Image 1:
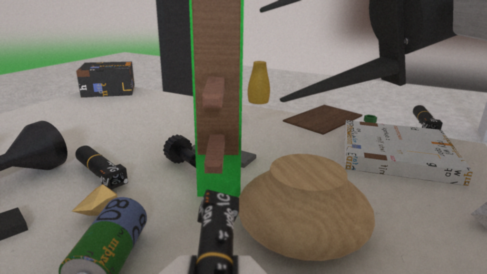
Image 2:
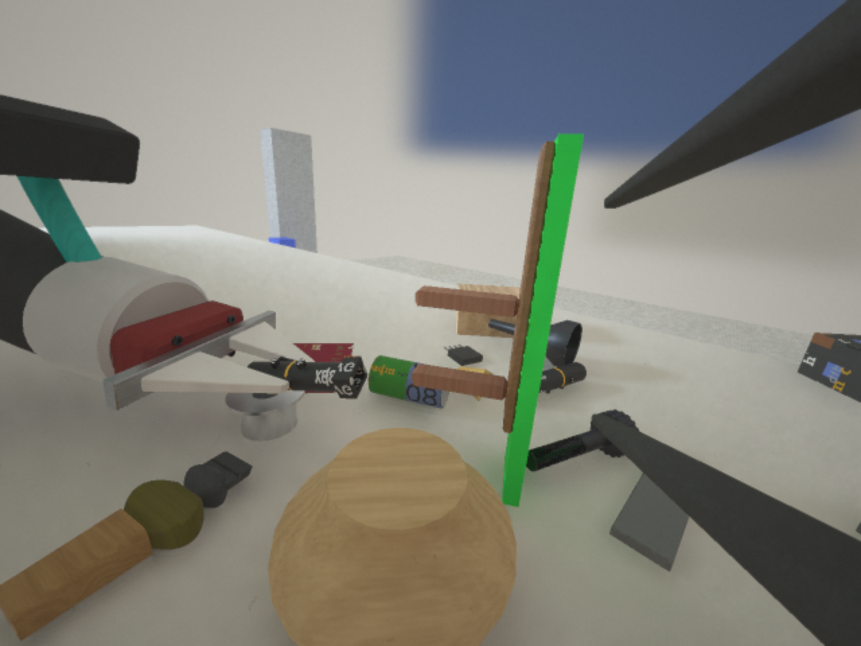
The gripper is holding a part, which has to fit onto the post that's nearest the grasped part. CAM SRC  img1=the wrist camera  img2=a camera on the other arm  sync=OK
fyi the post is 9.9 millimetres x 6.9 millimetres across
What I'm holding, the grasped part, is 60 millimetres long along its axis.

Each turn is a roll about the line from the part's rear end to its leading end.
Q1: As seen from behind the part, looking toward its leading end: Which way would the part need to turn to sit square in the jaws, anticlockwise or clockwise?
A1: Anticlockwise
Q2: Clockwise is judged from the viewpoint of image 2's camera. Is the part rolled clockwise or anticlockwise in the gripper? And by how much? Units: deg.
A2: Anticlockwise, 18°
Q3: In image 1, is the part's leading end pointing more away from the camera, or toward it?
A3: Away
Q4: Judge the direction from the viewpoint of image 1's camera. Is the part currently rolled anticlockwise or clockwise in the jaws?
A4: Clockwise
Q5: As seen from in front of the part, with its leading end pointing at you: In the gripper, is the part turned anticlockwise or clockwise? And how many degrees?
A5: Anticlockwise, 18°
